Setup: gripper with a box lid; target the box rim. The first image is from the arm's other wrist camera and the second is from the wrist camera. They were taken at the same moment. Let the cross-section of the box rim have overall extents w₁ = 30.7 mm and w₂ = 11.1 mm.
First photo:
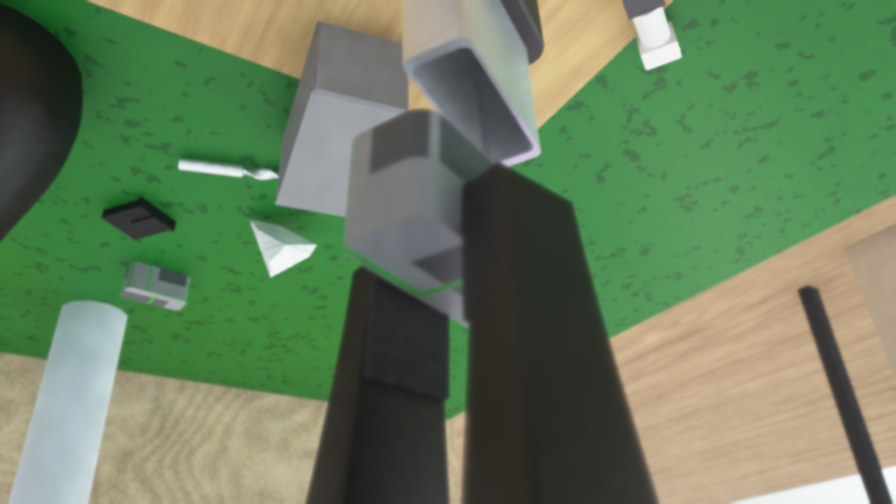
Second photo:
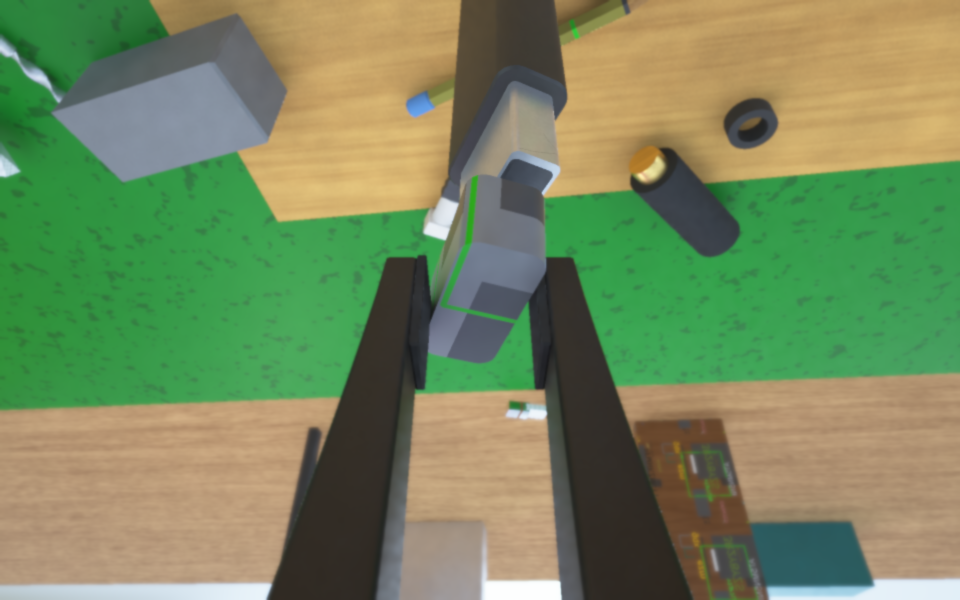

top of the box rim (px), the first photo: [477, 112]
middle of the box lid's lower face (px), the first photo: [454, 182]
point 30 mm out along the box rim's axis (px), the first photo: [490, 277]
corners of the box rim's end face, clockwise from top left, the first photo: [398, 62], [466, 33], [543, 154], [485, 173]
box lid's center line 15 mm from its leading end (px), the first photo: [454, 268]
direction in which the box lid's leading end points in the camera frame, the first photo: [0.00, -0.87, 0.49]
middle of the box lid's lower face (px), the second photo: [483, 243]
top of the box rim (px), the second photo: [504, 209]
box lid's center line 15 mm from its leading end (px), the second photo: [478, 301]
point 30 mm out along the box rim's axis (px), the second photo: [506, 322]
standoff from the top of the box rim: 11.7 mm
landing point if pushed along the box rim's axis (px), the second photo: [484, 204]
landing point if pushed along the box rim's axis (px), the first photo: [451, 123]

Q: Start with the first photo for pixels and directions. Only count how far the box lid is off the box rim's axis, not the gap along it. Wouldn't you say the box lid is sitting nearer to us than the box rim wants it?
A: No

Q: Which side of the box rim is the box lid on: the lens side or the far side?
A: the far side

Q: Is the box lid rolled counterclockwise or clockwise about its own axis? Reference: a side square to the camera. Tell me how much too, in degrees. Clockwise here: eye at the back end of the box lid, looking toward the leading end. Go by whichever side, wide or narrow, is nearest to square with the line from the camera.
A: counterclockwise, 34.1°

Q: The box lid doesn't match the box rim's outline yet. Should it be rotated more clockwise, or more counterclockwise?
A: It should be rotated more clockwise.

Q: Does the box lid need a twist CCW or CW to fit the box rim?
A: It needs a 7.6° twist CW.

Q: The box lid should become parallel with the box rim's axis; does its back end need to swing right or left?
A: right

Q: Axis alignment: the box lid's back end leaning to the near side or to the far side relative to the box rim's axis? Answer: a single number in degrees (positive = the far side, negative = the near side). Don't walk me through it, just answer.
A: 1.0

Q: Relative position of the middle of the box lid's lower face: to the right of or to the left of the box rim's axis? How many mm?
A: left, 4.3 mm

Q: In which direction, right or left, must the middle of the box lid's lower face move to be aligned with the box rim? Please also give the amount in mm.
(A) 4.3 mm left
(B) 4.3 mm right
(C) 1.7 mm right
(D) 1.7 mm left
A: B

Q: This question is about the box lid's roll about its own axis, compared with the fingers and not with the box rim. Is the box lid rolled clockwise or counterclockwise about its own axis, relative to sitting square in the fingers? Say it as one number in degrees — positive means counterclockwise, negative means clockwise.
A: -16.4
